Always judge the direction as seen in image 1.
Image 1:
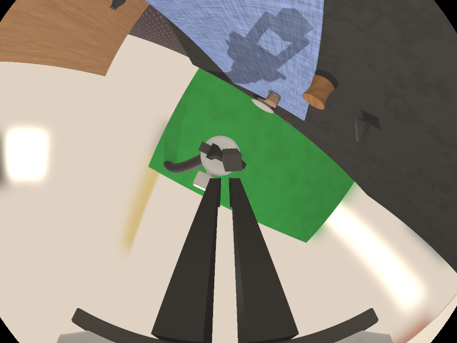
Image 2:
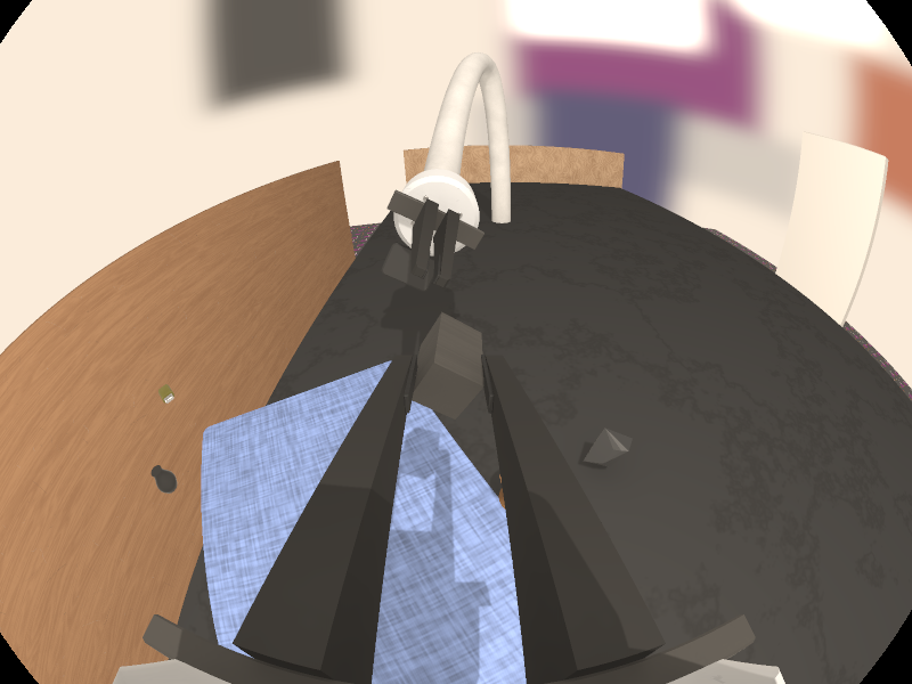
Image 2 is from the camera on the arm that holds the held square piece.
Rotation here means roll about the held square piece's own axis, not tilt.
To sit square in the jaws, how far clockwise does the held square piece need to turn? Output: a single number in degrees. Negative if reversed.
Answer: +30
